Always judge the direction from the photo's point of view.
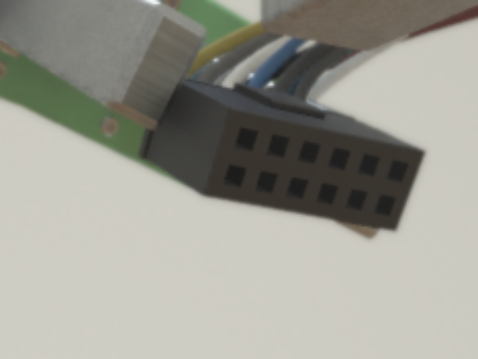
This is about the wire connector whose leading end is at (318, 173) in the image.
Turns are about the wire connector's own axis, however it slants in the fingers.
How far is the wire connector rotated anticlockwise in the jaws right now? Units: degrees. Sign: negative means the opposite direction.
13.3
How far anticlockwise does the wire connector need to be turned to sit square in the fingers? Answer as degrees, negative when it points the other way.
-13.3
